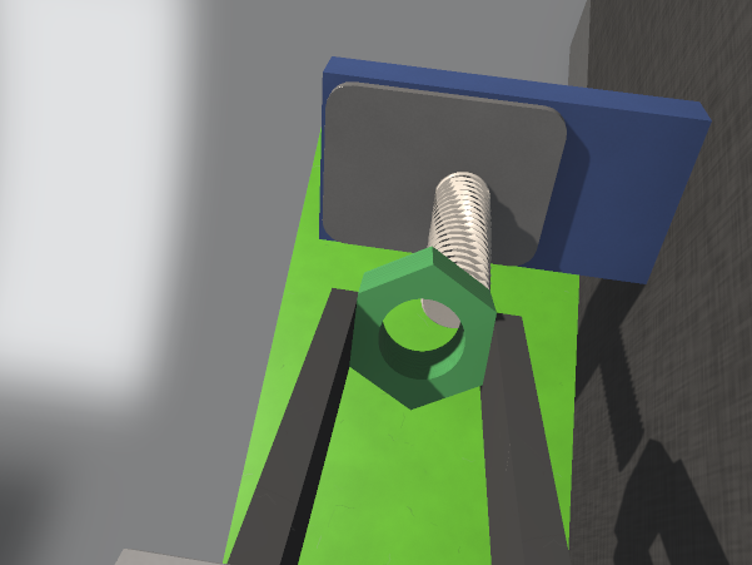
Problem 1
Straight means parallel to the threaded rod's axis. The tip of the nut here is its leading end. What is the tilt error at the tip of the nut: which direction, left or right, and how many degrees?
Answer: Left, 3°

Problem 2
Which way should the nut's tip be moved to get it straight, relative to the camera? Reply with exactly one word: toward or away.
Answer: toward

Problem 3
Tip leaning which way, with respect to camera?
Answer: Away from the camera.

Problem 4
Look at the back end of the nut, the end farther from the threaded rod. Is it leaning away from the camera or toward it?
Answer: Toward it

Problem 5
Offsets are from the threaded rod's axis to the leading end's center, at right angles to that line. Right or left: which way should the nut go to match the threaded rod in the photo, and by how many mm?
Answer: Right, 8.6 mm

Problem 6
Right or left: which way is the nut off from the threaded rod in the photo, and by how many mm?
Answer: Left, 8.6 mm

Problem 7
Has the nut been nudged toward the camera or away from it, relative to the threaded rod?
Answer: Toward it

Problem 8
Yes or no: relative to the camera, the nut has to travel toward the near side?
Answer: No
